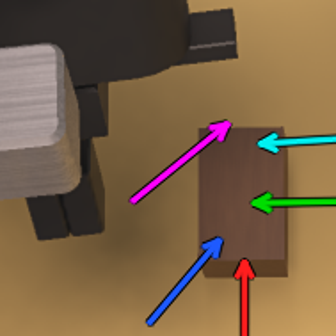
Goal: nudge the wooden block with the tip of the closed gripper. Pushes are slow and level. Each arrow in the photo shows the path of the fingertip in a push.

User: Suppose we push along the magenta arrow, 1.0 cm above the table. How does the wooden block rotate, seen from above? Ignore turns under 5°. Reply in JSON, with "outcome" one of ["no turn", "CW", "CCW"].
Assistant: {"outcome": "CW"}
